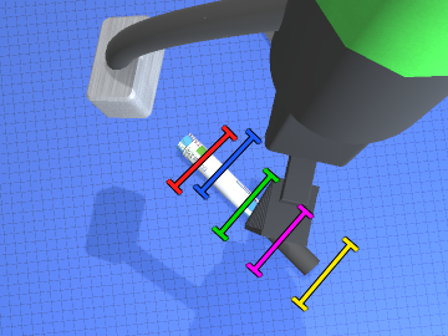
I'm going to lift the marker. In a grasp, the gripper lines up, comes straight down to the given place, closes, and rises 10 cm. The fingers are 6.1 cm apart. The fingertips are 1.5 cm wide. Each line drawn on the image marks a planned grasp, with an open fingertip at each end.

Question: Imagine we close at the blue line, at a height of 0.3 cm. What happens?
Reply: It's held firmly, and lifts cleanly.
